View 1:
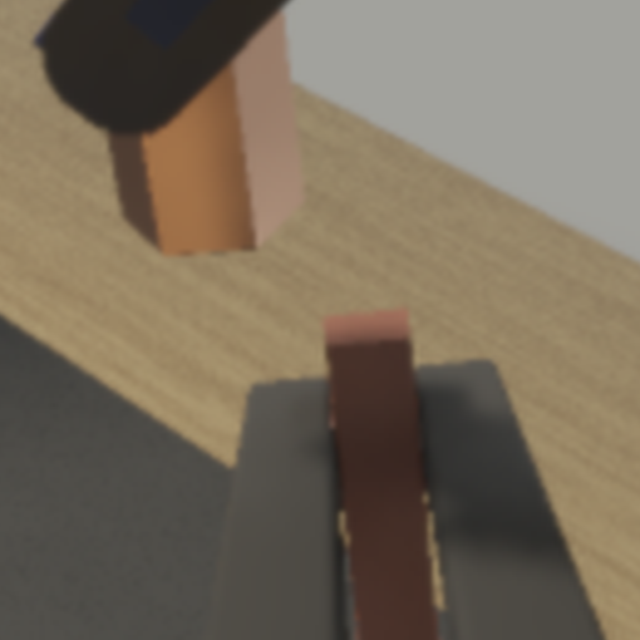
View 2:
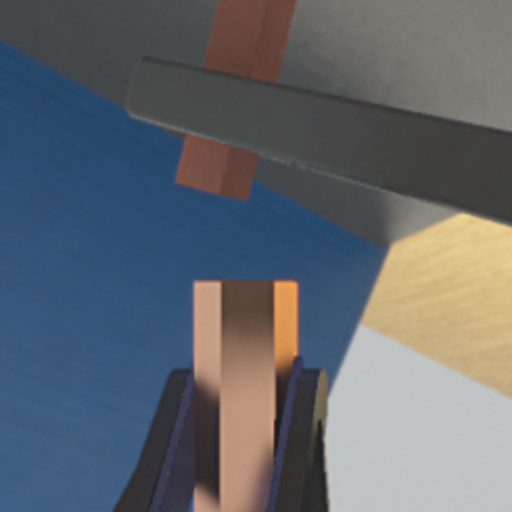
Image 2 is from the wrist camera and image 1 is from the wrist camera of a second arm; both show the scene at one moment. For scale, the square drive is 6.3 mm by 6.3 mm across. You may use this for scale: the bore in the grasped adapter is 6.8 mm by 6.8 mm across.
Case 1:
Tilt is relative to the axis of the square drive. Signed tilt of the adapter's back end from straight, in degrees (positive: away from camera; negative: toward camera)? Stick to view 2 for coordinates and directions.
-9°
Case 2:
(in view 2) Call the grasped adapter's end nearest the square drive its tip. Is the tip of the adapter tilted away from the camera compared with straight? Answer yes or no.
yes
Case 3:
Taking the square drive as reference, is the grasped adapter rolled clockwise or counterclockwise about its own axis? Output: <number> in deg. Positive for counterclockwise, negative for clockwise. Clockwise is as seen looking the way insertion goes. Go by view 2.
-1
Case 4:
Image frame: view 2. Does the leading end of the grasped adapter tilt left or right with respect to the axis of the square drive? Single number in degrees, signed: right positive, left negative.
-13
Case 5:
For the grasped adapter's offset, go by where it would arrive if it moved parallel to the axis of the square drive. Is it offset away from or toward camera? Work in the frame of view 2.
Away
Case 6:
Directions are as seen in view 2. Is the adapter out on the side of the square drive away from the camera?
Yes
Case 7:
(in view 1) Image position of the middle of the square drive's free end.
(366, 326)
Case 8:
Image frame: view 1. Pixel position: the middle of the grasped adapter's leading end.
(213, 211)
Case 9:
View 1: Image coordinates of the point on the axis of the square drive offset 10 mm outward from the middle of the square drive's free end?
(353, 195)
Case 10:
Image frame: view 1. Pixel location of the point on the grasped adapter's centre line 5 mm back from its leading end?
(204, 149)
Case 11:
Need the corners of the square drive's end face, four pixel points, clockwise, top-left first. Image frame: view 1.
(323, 316), (407, 307), (412, 337), (324, 346)
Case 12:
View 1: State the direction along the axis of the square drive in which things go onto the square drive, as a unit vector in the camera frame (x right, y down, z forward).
[0.10, 0.91, 0.41]
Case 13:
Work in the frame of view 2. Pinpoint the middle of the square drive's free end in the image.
(211, 191)
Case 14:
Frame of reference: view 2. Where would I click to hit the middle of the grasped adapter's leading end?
(246, 280)
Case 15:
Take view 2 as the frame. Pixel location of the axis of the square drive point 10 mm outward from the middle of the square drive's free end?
(191, 272)
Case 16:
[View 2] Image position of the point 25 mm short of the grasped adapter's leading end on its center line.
(246, 470)
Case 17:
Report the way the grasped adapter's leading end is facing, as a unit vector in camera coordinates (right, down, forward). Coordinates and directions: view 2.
[0.00, -1.00, 0.01]
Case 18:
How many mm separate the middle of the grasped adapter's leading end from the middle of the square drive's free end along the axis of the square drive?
10.5 mm
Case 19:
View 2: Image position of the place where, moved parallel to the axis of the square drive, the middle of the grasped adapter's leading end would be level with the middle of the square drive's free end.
(266, 203)
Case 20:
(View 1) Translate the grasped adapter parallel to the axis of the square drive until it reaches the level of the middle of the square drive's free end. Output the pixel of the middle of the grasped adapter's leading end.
(232, 349)
